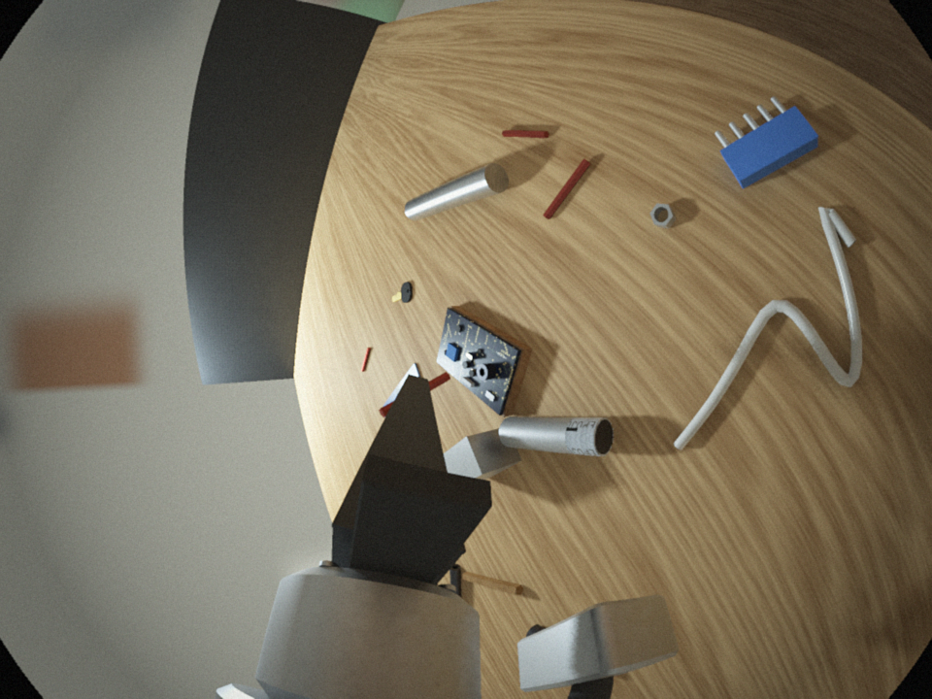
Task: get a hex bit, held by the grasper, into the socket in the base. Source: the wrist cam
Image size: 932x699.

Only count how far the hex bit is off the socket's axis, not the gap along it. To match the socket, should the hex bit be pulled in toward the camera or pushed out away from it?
Pushed out

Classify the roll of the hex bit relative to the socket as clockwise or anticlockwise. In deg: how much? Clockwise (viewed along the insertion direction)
Unclear from this view: somewhere between 23.0° clockwise and 21.0° anticlockwise. I'd look again from closer, or from another side.

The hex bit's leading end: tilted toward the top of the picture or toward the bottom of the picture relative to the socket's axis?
Up

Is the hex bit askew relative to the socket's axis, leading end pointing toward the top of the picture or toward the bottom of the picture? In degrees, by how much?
Up, 19.6°

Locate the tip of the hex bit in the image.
(447, 376)

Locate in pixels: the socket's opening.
(482, 372)

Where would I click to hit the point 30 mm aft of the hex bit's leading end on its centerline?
(399, 403)

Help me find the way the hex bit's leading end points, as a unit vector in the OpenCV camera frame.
[0.71, -0.37, 0.60]

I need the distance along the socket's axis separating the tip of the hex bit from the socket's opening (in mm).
35.2 mm

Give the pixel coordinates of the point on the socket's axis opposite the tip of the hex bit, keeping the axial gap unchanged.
(431, 377)

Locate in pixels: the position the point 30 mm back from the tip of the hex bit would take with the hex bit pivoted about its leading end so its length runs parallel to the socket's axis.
(392, 381)

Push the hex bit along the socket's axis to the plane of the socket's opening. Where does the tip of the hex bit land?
(500, 370)
